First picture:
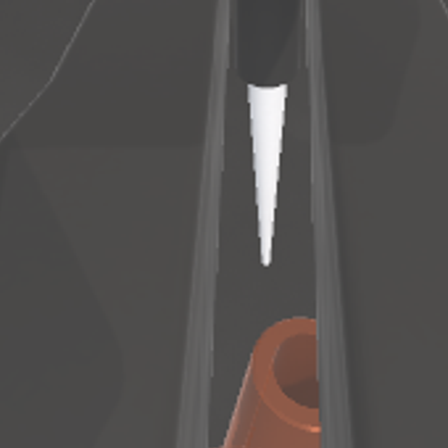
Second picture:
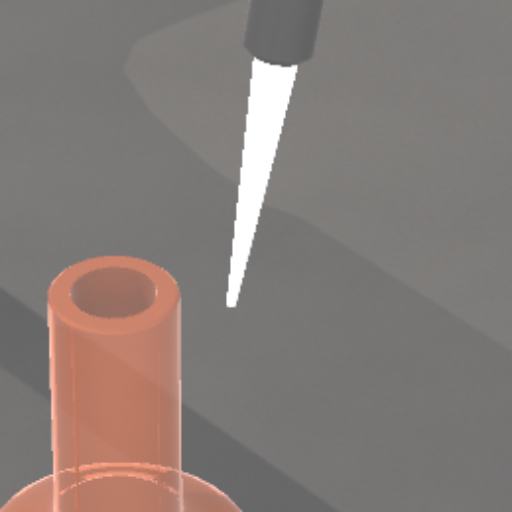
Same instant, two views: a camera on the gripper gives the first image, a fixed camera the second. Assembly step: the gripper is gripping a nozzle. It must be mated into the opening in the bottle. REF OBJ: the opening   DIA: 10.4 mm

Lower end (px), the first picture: [265, 261]
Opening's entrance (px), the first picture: [311, 370]
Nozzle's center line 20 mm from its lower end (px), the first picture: [266, 149]
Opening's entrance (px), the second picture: [113, 292]
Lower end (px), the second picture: [230, 304]
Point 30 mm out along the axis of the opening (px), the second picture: [109, 83]
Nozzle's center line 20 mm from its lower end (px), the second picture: [258, 153]
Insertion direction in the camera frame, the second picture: [0.06, 0.80, 0.59]
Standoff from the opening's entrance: 2.3 mm
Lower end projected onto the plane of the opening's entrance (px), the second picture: [231, 320]
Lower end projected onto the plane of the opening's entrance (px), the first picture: [262, 274]
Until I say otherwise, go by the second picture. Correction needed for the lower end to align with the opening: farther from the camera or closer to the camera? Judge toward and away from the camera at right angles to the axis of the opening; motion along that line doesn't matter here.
Farther
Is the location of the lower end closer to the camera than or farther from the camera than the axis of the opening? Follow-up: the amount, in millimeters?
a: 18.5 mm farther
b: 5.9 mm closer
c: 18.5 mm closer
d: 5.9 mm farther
b
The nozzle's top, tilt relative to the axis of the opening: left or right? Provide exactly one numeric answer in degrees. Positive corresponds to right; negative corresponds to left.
9.4
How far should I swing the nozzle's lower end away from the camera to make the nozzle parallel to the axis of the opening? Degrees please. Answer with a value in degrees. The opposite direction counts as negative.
8.5
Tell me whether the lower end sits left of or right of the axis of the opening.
Right
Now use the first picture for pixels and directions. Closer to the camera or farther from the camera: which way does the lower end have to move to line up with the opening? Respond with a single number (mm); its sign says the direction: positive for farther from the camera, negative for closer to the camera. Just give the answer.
-11.0
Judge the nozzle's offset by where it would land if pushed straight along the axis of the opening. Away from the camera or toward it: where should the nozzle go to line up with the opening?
Toward it
